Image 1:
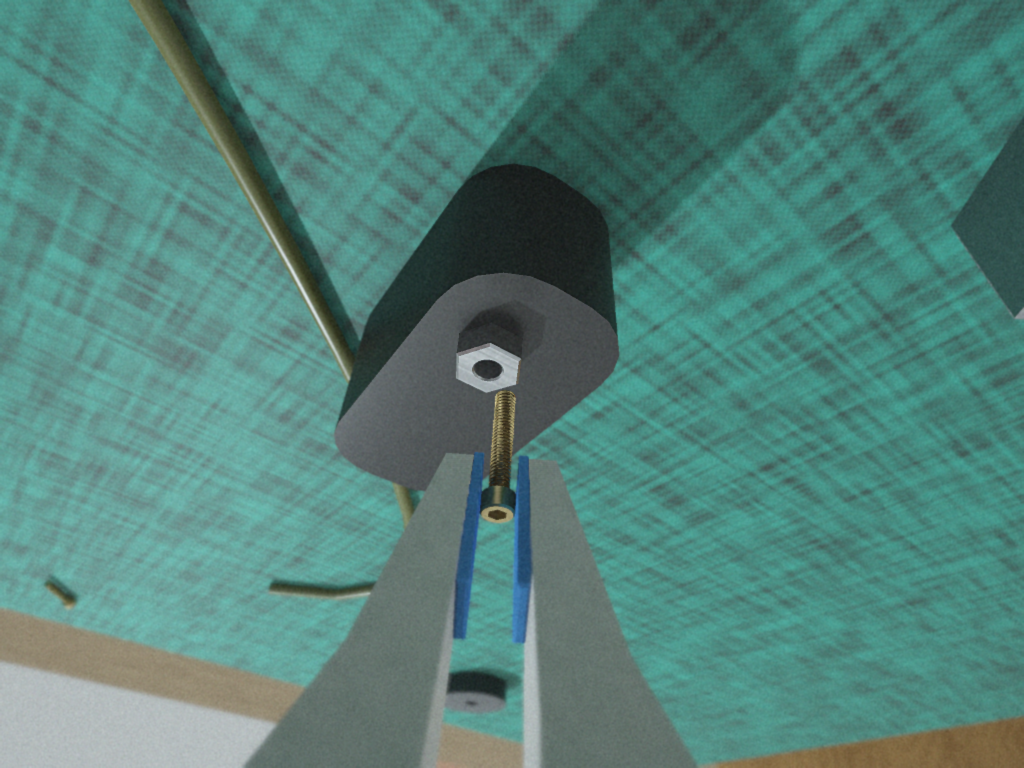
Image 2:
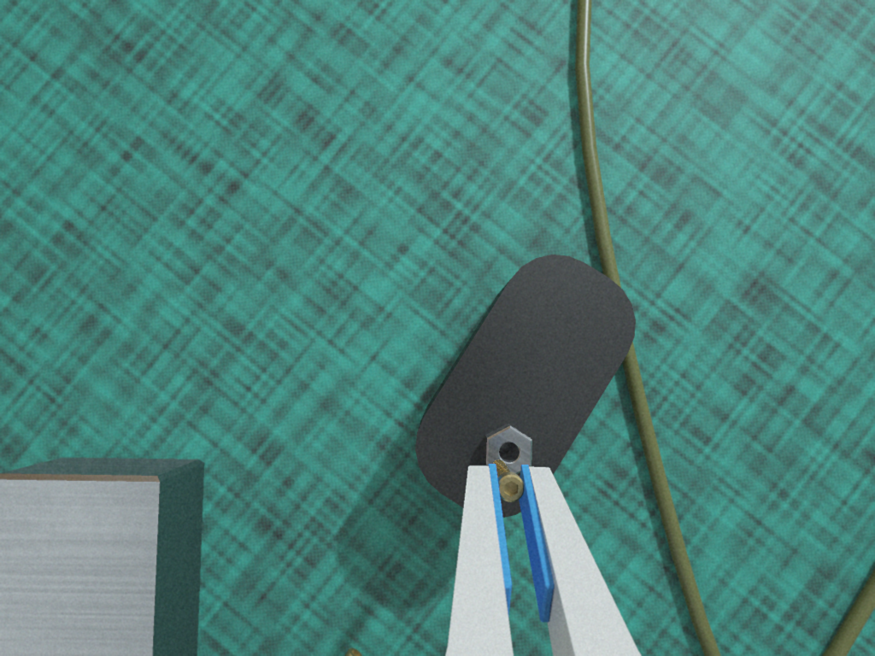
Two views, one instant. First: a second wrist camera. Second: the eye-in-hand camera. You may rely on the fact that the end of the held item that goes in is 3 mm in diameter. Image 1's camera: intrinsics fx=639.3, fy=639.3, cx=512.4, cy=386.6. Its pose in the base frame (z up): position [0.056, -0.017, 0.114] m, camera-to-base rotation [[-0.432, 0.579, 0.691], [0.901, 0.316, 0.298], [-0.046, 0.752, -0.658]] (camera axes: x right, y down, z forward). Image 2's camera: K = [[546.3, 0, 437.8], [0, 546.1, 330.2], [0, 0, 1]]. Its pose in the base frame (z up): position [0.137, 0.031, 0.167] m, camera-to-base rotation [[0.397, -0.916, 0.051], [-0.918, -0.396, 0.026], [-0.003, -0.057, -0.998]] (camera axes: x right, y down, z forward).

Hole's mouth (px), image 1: (487, 370)
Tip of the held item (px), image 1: (505, 396)
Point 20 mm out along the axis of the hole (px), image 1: (477, 478)
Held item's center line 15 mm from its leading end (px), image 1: (499, 482)
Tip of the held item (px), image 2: (498, 466)
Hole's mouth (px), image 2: (509, 452)
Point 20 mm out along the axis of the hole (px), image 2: (523, 470)
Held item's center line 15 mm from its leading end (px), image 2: (507, 482)
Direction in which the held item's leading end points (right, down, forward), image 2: [0.00, 0.06, 1.00]
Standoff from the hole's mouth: 7 mm
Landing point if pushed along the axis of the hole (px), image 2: (495, 460)
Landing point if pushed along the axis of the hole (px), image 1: (507, 363)
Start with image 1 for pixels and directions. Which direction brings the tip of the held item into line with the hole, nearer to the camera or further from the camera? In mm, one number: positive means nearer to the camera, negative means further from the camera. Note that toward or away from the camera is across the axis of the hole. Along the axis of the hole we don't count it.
-2
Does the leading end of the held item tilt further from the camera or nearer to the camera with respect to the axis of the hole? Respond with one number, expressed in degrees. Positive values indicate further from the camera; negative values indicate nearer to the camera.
0
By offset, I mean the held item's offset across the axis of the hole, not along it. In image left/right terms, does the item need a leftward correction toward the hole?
Yes
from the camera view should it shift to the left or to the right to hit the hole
to the left
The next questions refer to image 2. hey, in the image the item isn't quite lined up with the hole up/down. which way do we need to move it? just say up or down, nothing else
up
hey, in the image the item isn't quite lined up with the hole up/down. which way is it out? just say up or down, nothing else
down
